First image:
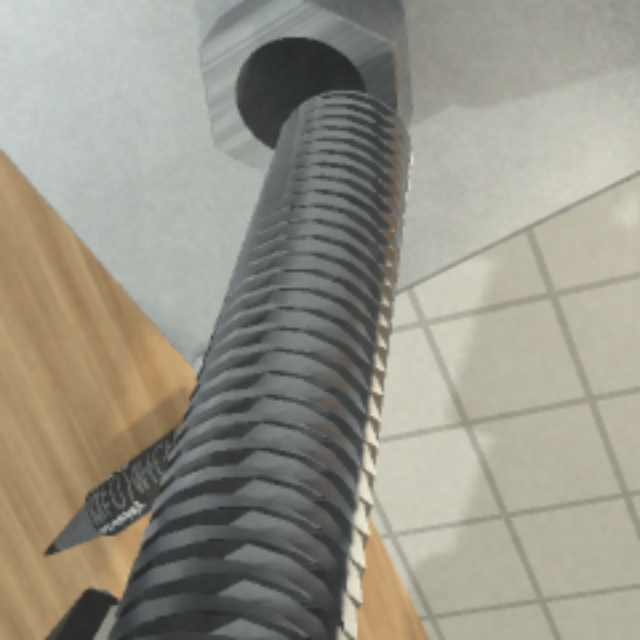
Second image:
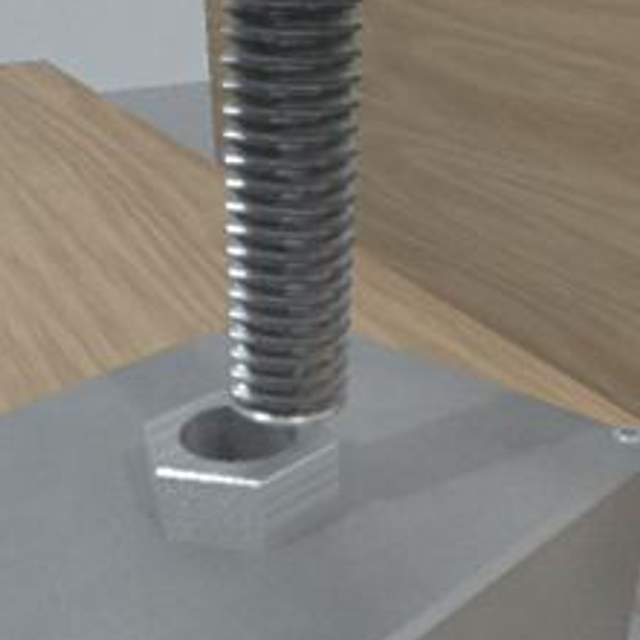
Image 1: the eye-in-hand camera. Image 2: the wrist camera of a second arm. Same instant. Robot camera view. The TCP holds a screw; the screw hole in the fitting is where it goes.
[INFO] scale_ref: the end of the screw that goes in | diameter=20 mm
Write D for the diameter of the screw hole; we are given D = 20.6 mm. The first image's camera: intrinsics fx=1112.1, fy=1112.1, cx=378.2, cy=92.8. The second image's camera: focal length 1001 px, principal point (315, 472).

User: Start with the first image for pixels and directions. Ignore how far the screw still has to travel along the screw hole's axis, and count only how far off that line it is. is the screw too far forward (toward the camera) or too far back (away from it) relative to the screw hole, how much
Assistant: too far back, 1.0 mm
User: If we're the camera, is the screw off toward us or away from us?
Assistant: away from us
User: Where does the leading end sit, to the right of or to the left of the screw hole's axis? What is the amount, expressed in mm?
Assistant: right, 8.9 mm
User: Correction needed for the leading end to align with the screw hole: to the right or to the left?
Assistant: left
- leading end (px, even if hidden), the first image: (346, 146)
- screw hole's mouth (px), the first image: (301, 99)
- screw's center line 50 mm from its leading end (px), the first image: (295, 372)
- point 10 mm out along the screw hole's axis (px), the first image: (287, 129)
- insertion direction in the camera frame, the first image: [0.13, -0.43, 0.89]
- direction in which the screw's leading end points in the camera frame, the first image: [0.08, -0.44, 0.89]
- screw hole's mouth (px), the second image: (238, 431)
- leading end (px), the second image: (287, 400)
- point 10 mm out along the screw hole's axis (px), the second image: (234, 378)
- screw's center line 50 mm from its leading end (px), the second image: (291, 78)
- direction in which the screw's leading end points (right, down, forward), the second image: [-0.03, 0.86, 0.52]
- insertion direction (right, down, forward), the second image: [0.02, 0.85, 0.52]
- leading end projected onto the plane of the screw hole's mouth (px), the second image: (288, 437)
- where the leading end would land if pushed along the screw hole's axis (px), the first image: (353, 125)
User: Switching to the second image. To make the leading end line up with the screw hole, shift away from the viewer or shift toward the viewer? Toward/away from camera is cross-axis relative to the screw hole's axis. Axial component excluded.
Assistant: away
